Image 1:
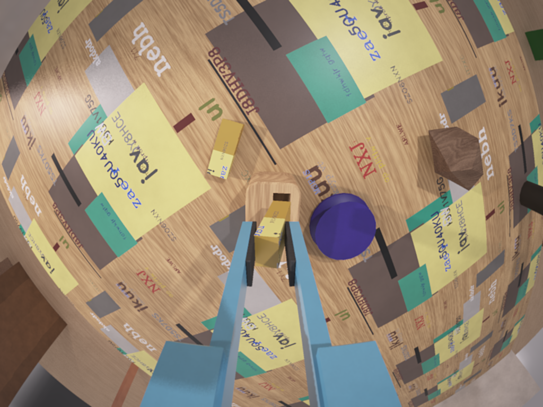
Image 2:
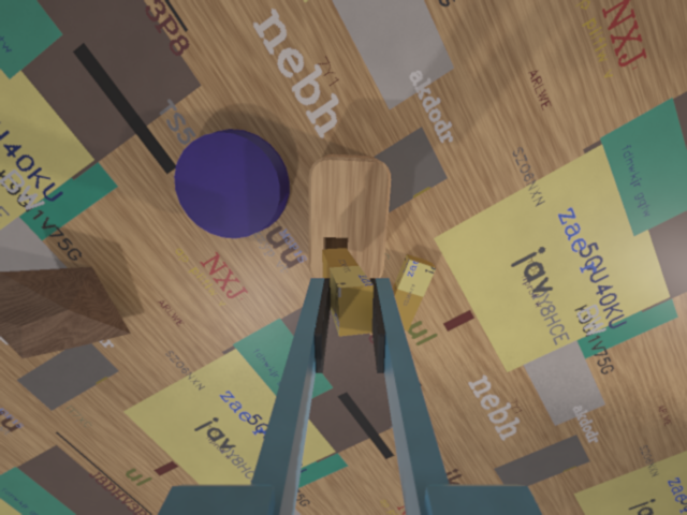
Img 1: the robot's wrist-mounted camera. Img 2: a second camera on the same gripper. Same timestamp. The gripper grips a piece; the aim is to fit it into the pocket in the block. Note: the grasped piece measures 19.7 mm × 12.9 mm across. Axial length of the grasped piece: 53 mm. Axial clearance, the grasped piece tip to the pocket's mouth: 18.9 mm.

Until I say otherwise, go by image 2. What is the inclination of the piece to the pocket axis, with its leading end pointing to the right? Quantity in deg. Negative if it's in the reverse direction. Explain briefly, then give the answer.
Leading end at (334, 266)
50 mm back along its center line: (354, 307)
If it were straight, that would be at (328, 313)
The difference has a component of 24.3 px to the right
At about 2.62 px/mm, that's 24.3 / 2.62 = 9.3 mm
Its back end leans asin(9.3 / 50) = 11° that way, so its leading end points to the left
Final answer: -11

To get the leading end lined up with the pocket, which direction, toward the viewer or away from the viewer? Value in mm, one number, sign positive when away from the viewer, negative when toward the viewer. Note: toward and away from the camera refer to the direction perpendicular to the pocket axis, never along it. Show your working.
Image 2: leading end at (334, 266), pocket at (335, 254)
Image 1: leading end at (281, 213), pocket at (281, 205)
Let g be the gap along the axis, d the offset away from image 2's camera, and s the offset to the right in image 2
s ≈ 0.6 mm
In image 2 it looks 6.3 mm out along the axis: 0.32 g + 0.95 d = 6.3
In image 1 it looks 5.9 mm out along the axis: 0.33 g - 0.91 d - 0.25 s = 5.9
Solving: g = 19.0 mm, d = 0.2 mm
Final answer: -0.2

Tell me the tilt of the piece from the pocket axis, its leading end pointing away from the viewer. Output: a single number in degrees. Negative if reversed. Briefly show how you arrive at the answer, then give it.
Leading end at (334, 266)
50 mm back along its center line: (354, 307)
If it were straight, that would be at (328, 313)
The difference has a component of 7.7 px toward the viewer
At about 2.34 px/mm, that's 7.7 / 2.34 = 3.3 mm
Its back end leans asin(3.3 / 50) = 4° that way, so its leading end points away from the viewer
Final answer: 4

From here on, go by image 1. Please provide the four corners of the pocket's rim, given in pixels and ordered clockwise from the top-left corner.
(273, 192), (291, 193), (289, 218), (271, 217)

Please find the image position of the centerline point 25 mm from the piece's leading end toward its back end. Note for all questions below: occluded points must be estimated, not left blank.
(275, 229)

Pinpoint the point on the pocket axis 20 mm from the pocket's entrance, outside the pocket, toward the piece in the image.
(282, 214)

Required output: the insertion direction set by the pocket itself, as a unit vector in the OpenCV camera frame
[0.00, -0.32, 0.95]

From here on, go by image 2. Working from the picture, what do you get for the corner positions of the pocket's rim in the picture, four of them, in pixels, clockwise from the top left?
(323, 236), (348, 237), (346, 272), (322, 271)

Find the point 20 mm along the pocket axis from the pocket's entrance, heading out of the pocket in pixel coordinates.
(333, 267)

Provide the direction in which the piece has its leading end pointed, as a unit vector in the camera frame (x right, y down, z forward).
[-0.19, -0.27, 0.94]

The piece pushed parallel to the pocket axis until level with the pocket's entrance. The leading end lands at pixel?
(336, 255)

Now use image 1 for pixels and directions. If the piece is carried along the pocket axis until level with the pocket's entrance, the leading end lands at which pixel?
(280, 205)
